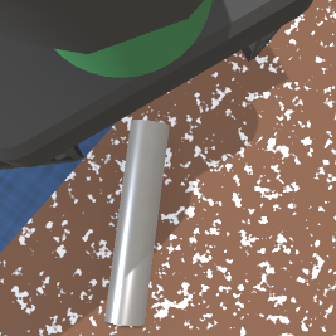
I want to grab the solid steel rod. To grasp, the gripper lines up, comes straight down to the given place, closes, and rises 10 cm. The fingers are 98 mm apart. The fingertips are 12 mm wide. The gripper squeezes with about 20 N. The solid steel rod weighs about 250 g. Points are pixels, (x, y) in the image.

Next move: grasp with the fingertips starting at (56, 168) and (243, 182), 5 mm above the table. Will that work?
Yes
